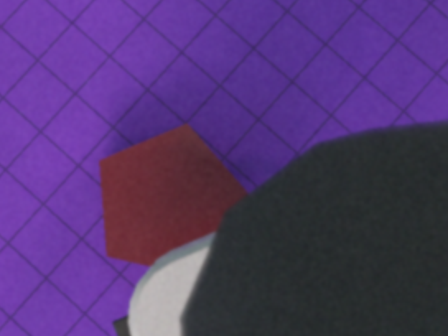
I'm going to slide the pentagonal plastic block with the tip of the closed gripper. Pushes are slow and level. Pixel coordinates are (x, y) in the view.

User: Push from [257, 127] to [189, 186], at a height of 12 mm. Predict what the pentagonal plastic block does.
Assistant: It slides along with almost no turn.
